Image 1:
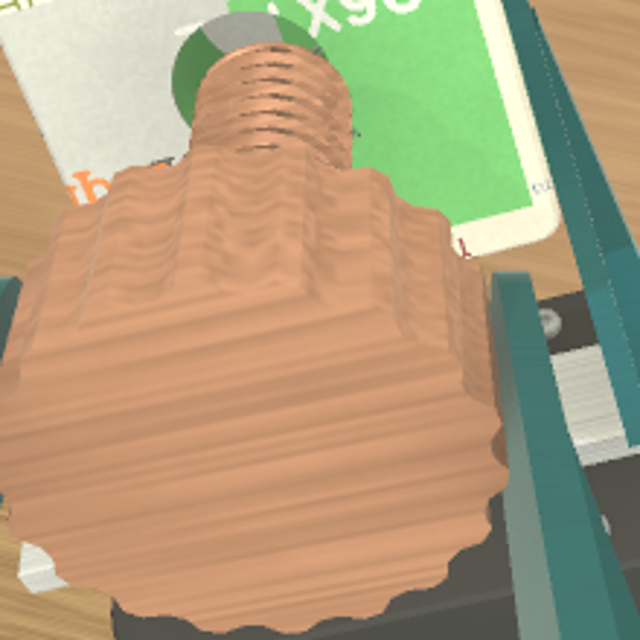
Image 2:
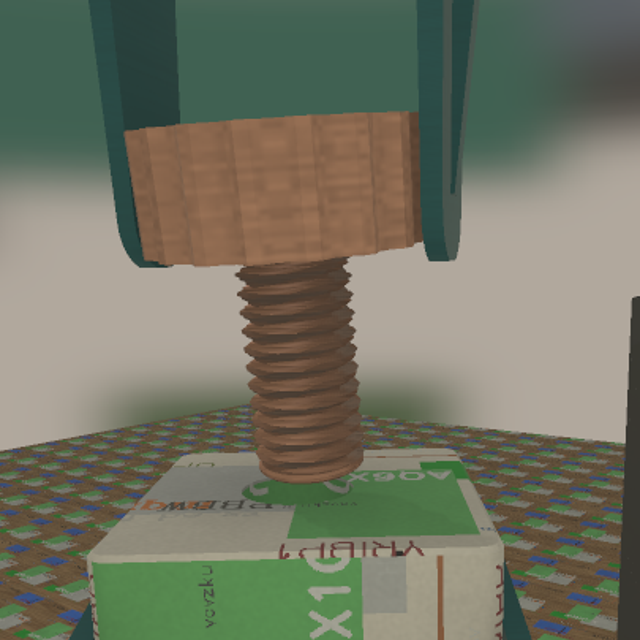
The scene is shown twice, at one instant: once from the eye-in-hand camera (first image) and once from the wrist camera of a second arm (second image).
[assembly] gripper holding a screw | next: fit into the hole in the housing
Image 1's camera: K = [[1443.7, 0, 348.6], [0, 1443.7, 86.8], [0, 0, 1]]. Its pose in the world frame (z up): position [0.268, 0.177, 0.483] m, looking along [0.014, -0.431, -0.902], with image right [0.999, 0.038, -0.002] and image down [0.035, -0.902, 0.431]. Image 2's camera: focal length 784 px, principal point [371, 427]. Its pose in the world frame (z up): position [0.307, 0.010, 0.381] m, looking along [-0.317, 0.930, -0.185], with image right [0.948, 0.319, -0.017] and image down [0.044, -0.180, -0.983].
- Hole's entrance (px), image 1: [252, 85]
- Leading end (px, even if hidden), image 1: [274, 104]
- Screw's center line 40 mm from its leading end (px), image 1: [251, 406]
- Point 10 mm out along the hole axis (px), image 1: [246, 131]
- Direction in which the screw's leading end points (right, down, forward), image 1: [0.00, -0.57, 0.82]
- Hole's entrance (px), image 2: [297, 488]
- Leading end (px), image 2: [311, 463]
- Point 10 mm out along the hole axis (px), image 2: [295, 422]
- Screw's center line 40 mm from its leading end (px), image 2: [284, 178]
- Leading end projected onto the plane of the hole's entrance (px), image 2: [312, 489]
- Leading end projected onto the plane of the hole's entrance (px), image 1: [276, 86]
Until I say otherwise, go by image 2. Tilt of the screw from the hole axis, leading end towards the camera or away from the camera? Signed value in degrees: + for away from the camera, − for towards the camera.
8
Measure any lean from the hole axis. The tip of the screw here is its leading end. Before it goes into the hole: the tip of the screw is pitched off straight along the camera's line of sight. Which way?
Away from the lens
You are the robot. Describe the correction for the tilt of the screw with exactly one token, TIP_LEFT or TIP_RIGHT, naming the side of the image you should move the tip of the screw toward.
TIP_LEFT
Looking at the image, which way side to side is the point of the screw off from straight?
Right
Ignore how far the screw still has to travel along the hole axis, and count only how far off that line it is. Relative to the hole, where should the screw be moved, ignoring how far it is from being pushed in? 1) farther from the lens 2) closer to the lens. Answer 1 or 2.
1
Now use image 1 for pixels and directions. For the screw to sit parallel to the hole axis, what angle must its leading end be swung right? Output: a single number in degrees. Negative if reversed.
1
